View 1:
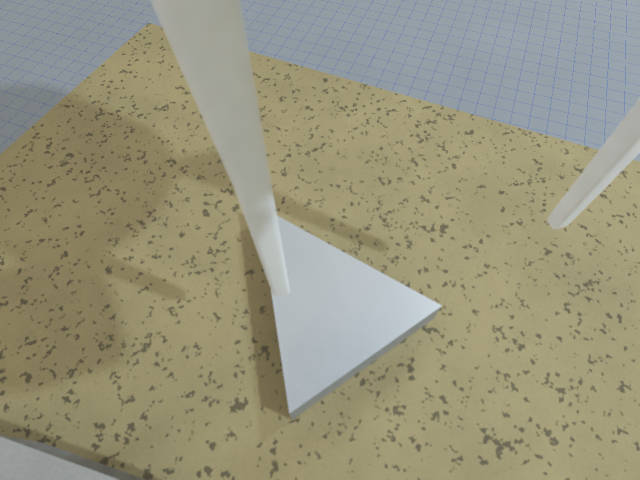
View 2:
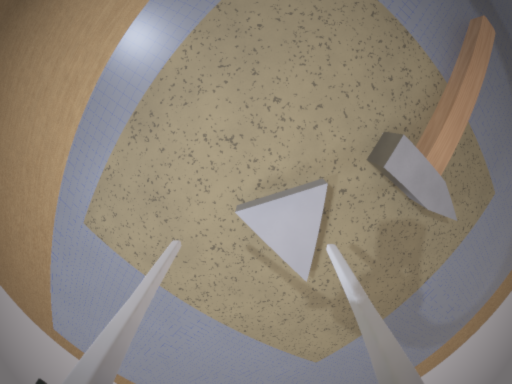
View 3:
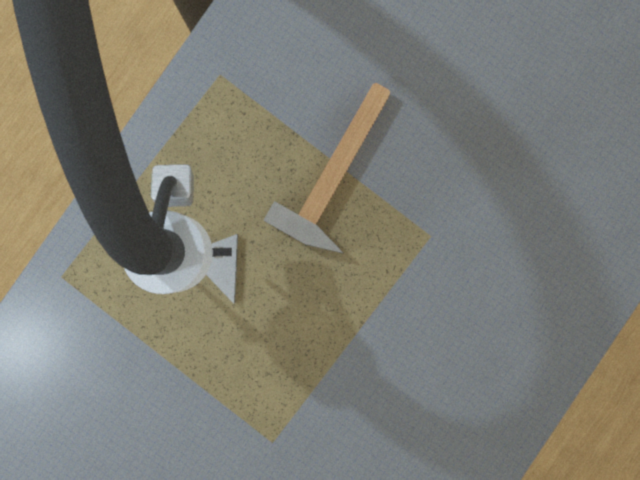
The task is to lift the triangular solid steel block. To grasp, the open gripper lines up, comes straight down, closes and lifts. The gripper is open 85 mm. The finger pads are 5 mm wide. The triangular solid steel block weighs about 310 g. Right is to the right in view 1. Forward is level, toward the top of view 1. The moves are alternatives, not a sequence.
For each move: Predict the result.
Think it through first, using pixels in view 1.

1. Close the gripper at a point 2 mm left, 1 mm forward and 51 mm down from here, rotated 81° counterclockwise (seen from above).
Open fingertips: (377, 226) and (416, 424)
Their height above the table: 5 mm
Way in: clear.
The fingers overlap it by 9 mm from their tips.
They meet a corner or a slope.
That's too steep for friction to hold.
Answer: It slips out of the fingers as they lift.

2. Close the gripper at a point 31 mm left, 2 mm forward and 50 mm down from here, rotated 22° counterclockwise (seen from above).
Open fingertips: (235, 372) and (401, 255)
Their height above the table: 5 mm
Way in: clear.
The fingers overlap it by 9 mm from their tips.
Width at the pads: 47 mm
Once gripped, the pads press on it about 25° from head-on.
Weight: about 310 g
Center of mass: (327, 305), 2 mm horizontally from the middle of where it's gripped
The pads can hold that.
Answer: It's held firmly, and lifts cleanly.

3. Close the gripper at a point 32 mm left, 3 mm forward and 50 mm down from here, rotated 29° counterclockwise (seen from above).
Open fingertips: (238, 380) and (390, 245)
Their height above the table: 6 mm
Way in: clear.
The fingers overlap it by 8 mm from their tips.
Width at the pads: 47 mm
Once gripped, the pads press on it about 25° from head-on.
Weight: about 310 g
Center of mass: (327, 305), 3 mm horizontally from the middle of where it's gripped
The pads can hold that.
Answer: It's held firmly, and lifts cleanly.
